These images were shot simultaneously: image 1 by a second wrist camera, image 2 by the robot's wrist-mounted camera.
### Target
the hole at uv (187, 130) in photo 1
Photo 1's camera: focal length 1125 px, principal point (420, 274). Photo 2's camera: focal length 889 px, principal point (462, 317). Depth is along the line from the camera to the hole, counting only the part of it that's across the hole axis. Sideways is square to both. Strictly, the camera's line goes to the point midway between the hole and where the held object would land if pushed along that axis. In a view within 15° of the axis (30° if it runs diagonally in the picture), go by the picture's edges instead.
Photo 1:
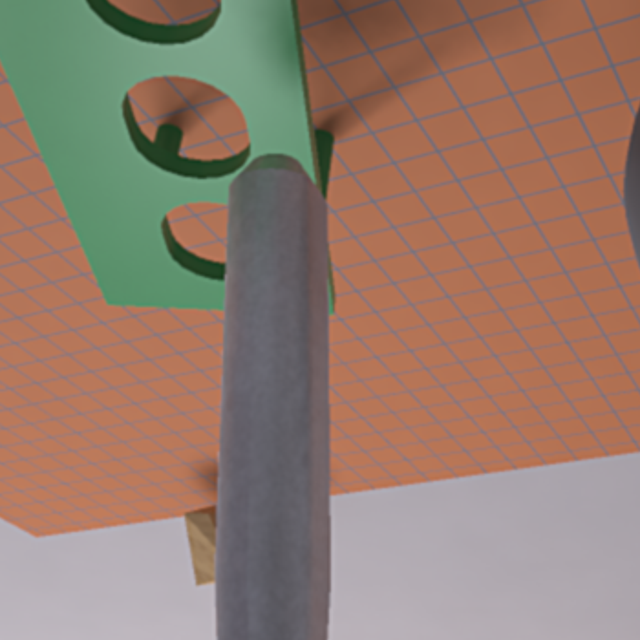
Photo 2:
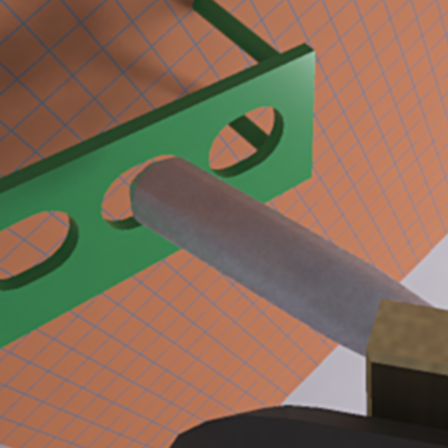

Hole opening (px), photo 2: (146, 193)
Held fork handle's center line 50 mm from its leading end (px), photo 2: (349, 301)
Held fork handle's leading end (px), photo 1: (279, 172)
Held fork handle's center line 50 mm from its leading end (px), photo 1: (274, 568)
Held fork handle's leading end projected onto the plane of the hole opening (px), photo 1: (289, 108)
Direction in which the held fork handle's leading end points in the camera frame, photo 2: [-0.82, -0.47, 0.33]
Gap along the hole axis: 1.10 cm
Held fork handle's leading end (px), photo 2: (147, 181)
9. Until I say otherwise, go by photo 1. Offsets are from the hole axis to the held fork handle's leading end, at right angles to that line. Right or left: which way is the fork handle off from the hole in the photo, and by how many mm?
Right, 12.8 mm
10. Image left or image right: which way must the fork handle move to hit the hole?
Image left
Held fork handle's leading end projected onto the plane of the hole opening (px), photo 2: (114, 150)
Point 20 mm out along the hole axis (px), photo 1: (159, 247)
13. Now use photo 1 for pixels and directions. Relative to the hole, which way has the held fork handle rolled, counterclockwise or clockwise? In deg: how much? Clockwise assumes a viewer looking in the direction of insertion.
Counterclockwise, 13°
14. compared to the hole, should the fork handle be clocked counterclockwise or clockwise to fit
clockwise
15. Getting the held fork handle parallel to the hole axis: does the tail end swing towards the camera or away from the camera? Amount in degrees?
Towards, 7°
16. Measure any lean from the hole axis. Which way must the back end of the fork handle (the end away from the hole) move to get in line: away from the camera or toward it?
Toward it
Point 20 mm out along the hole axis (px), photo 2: (204, 248)
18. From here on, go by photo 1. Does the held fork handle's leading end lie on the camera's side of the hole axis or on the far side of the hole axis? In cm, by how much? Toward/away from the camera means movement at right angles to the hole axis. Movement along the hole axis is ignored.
Camera's side, 0.89 cm
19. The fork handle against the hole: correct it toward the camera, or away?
away
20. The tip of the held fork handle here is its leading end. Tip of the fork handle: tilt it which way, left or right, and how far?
8° to the right
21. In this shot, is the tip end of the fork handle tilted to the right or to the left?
It's tilted to the left.
